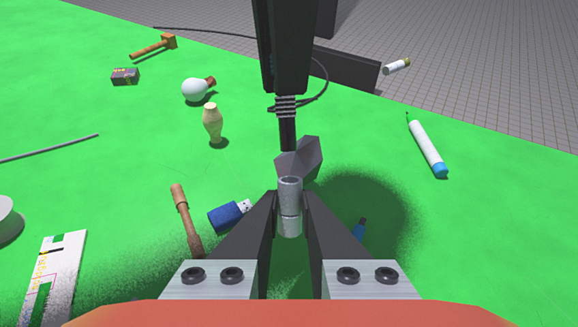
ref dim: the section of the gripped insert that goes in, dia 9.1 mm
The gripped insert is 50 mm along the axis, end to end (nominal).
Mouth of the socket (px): [289, 179]
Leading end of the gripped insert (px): [288, 150]
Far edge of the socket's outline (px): [289, 176]
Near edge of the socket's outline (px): [289, 183]
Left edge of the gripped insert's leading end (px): [280, 151]
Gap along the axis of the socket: 18.6 mm
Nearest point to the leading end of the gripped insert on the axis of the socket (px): [289, 148]
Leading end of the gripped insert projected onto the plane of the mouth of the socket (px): [288, 183]

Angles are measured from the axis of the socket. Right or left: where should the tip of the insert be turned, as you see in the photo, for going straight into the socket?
left

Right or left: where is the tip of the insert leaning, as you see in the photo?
right

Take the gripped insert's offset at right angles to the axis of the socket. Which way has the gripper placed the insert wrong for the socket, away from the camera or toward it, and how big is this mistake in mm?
Toward the camera, 5.1 mm.

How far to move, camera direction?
5.1 mm away from the camera.

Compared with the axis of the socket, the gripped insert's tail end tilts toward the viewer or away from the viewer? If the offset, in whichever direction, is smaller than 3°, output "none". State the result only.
Away

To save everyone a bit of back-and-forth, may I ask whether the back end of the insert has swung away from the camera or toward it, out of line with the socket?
Away
